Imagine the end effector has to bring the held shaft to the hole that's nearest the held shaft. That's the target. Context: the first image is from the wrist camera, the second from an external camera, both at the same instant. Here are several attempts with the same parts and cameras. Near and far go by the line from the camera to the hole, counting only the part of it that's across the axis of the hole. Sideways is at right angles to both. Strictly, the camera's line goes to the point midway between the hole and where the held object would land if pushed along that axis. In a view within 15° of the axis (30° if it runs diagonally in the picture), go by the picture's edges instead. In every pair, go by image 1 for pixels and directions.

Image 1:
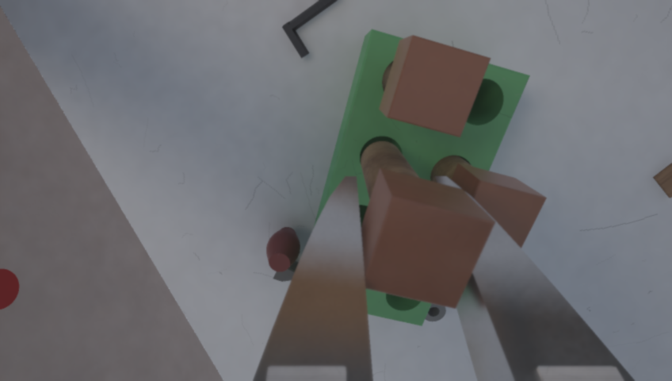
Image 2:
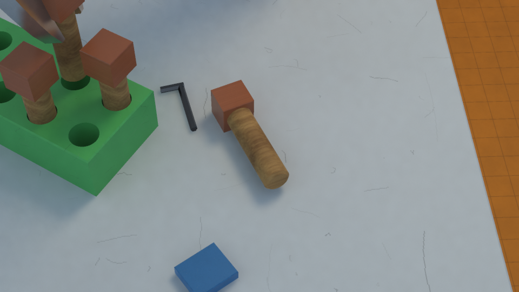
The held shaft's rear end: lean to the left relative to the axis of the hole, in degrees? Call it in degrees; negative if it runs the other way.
0
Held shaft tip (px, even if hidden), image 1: (380, 160)
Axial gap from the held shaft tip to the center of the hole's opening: 0.0064 m

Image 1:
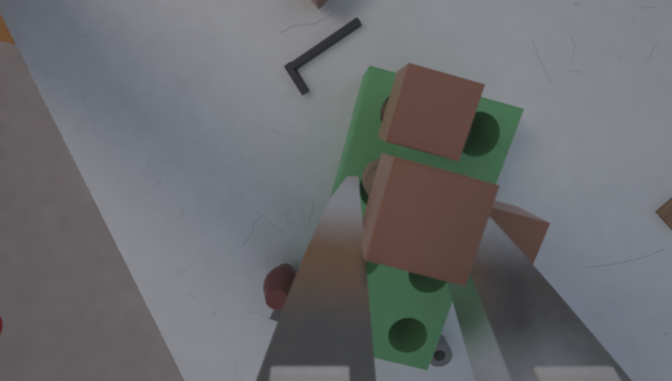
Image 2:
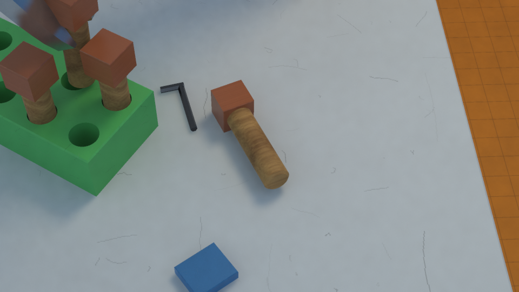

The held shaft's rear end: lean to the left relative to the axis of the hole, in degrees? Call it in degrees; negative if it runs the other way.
0
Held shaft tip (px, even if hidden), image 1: (381, 178)
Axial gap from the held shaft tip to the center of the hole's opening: 0.0022 m

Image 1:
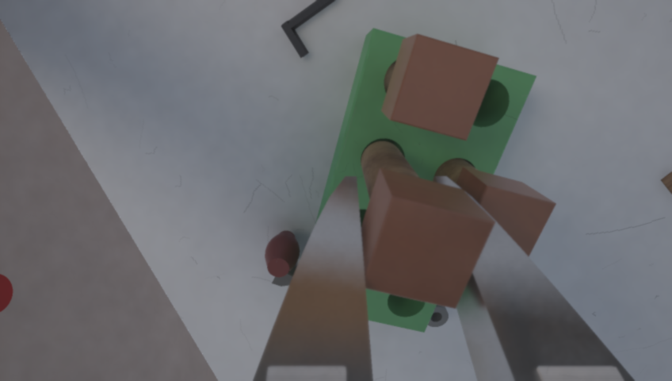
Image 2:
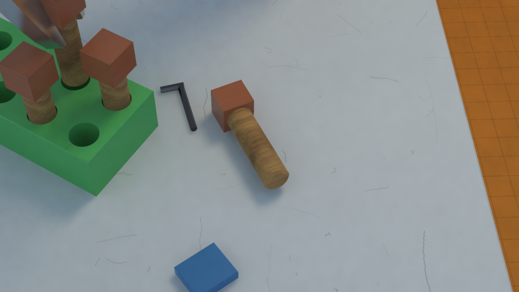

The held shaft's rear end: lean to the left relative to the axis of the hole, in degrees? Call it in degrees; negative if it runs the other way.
0
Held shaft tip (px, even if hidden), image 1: (381, 160)
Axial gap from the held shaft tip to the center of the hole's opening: 0.0004 m

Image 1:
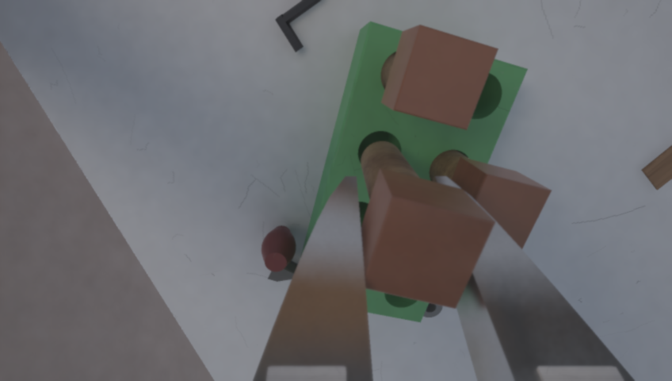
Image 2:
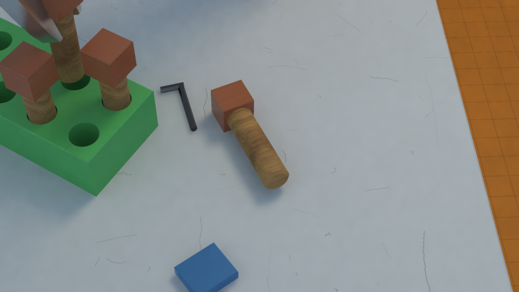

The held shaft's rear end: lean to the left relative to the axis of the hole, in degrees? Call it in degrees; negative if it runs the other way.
3
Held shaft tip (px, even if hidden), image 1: (380, 160)
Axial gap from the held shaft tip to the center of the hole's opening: 0.0042 m
